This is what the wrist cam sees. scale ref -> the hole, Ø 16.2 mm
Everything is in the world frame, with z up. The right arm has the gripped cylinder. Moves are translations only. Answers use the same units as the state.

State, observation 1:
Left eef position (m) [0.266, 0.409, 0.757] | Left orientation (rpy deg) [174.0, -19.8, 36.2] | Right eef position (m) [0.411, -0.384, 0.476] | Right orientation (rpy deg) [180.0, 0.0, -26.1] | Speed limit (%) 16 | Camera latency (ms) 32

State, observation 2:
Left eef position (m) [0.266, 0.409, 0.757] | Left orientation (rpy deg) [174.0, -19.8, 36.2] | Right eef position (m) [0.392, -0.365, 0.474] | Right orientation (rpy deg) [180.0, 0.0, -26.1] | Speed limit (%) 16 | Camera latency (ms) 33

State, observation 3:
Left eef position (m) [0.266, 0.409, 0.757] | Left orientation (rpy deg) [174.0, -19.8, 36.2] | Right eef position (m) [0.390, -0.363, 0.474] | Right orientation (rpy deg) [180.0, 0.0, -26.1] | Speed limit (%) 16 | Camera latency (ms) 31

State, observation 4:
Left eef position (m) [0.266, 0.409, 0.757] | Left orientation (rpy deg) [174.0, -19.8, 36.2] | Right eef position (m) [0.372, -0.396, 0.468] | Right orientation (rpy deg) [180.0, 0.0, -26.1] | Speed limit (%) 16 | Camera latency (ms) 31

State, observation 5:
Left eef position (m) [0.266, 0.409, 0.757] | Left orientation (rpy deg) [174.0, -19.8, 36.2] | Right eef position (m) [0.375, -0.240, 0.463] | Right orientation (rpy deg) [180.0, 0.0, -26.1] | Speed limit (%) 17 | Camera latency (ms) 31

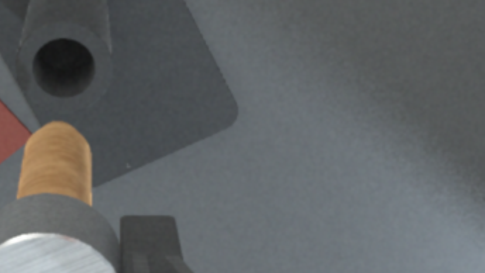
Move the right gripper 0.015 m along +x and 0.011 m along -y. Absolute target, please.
[0.390, -0.251, 0.463]

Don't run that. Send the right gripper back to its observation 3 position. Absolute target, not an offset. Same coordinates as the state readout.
[0.390, -0.363, 0.474]
